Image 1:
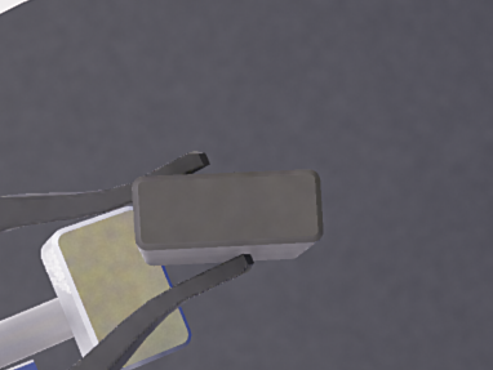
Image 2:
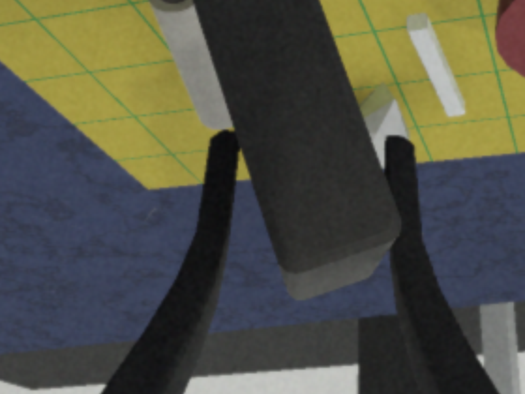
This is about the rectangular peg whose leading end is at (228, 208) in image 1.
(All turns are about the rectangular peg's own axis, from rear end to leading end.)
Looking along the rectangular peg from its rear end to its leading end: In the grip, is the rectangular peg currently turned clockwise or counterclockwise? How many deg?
20.7 degrees counterclockwise
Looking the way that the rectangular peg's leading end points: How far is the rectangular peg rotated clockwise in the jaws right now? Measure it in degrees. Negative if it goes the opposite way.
-20.7
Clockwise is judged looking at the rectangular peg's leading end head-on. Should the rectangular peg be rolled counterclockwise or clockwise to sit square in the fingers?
Counterclockwise
